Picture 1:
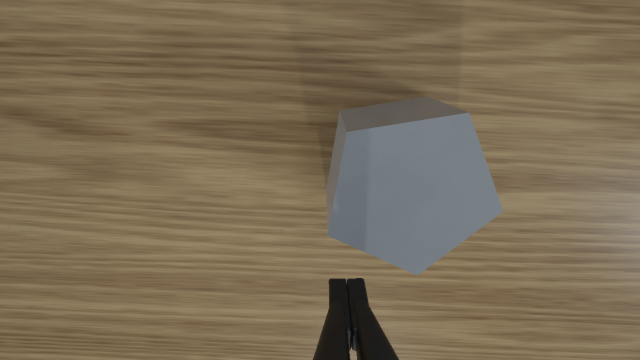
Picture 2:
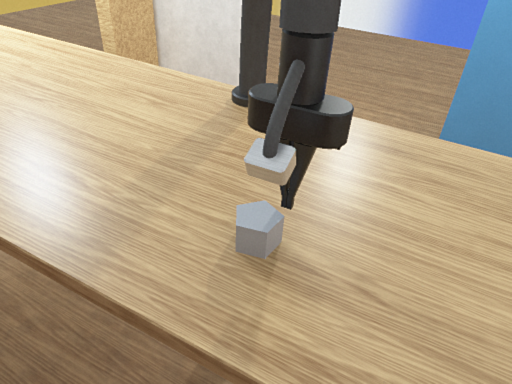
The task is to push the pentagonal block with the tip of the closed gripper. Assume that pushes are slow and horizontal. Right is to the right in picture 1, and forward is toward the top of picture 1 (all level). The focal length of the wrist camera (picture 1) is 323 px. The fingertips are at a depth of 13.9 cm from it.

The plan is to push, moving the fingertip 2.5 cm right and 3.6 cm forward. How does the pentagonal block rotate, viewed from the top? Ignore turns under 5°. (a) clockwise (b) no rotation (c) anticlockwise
c
